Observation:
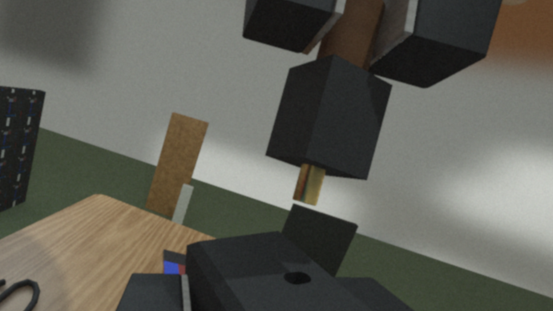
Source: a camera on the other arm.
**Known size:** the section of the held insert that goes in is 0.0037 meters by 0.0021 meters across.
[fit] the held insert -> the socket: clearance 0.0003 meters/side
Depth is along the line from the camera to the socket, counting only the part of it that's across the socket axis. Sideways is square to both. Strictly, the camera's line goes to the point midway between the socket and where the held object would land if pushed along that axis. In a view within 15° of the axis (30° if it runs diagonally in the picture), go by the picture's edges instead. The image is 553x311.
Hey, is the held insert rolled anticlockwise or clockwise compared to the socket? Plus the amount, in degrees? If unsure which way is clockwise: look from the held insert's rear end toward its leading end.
anticlockwise, 1°

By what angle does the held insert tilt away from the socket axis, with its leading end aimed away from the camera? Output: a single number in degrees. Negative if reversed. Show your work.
If it were straight, the held insert would be seen about 67° from end-on
It's seen about 92° from end-on
Its rear end leans 92 - 67 = 25° further from the camera, so its leading end points nearer to the camera
Answer: -25

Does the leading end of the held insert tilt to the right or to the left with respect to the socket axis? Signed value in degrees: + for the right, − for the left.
-4

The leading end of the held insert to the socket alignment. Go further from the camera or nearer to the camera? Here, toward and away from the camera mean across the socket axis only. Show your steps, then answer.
Leading end at [304, 202], socket at [297, 277]
Gap along the axis ≈ 11.8 mm
Pushed straight in, it lands at [290, 272]
Its miss has a component of 3.7 px further from the camera
Scale that way ≈ 3.81 px/mm
Offset = 3.7 / 3.81 = 1.0 mm
Answer: nearer

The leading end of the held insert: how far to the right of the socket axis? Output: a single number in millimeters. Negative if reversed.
-1.0

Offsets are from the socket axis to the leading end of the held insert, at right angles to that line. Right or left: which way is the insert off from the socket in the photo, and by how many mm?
Left, 1.0 mm

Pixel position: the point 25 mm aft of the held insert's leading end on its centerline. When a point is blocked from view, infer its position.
[350, 35]

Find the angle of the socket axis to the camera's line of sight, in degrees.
55°

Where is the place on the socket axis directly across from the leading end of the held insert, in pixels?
[311, 207]
